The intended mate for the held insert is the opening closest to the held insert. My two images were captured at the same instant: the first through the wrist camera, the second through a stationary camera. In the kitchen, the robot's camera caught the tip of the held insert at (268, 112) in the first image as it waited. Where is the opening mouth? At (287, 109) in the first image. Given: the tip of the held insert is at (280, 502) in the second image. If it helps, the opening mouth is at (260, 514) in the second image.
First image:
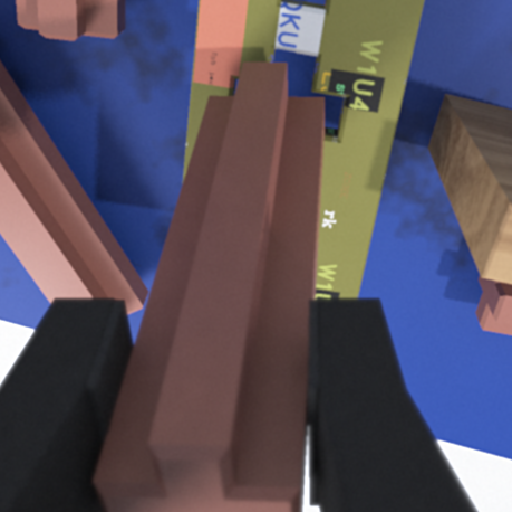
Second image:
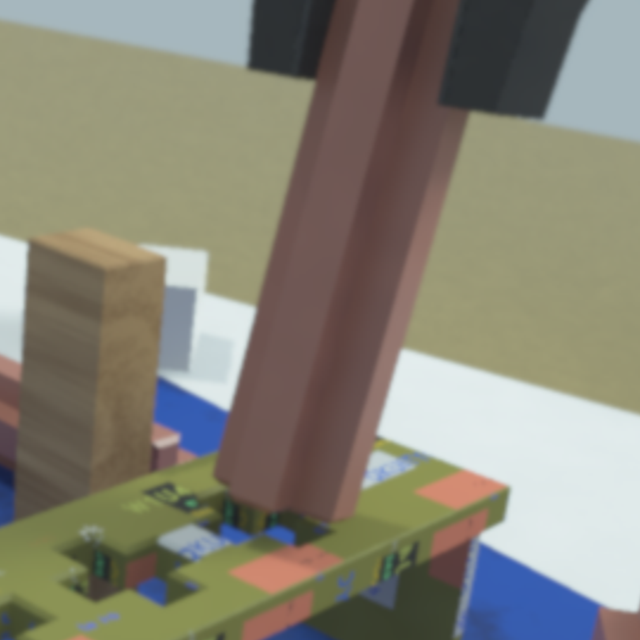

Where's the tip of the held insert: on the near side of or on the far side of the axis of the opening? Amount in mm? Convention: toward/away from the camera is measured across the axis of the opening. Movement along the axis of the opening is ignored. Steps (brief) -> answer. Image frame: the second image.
The second image: tip at (280, 502), opening at (260, 514)
The first image: tip at (268, 112), opening at (287, 109)
Let g be the gap along the axis, d the offset away from the second image's camera, and s the offset to the right in the second image
s ≈ 3.3 mm
In the second image it looks 2.6 mm out along the axis: 0.91 g + 0.41 d = 2.6
In the first image it looks 1.2 mm out along the axis: 0.27 g + 0.79 d + 0.55 s = 1.2
Solving: g = 3.8 mm, d = -2.1 mm
Final answer: 2.1 mm to the near side

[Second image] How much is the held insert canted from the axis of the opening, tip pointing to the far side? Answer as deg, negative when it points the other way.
-11

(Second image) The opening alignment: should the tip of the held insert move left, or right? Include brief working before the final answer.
Tip at (280, 502), opening at (260, 514)
Gap along the axis ≈ 3.8 mm
Pushed straight in, it lands at (278, 521)
Its miss has a component of 18.7 px right
Scale that way ≈ 5.6 px/mm
Offset = 18.7 / 5.6 = 3.3 mm
Final answer: Left

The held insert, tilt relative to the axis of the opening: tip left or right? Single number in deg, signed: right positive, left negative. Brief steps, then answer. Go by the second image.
Tip at (280, 502)
50 mm back along its center line: (357, 223)
If it were straight, that would be at (315, 224)
The difference has a component of 42.0 px right
At about 6.03 px/mm, that's 42.0 / 6.03 = 7.0 mm
Its rear end leans asin(7.0 / 50) = 8° that way, so its tip points left
Final answer: -8

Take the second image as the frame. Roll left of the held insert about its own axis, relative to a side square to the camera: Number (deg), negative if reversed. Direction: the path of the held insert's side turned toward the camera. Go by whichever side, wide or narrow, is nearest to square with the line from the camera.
24

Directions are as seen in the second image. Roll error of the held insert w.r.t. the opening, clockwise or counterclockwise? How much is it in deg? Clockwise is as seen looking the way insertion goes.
10° counterclockwise

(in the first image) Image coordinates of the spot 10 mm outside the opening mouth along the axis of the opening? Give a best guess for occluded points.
(285, 123)

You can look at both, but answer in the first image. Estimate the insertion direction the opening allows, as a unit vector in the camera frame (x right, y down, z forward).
[0.00, -0.46, 0.89]

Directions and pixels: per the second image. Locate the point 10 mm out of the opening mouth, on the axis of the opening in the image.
(266, 463)

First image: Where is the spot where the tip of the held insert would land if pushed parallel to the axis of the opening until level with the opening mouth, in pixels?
(269, 107)
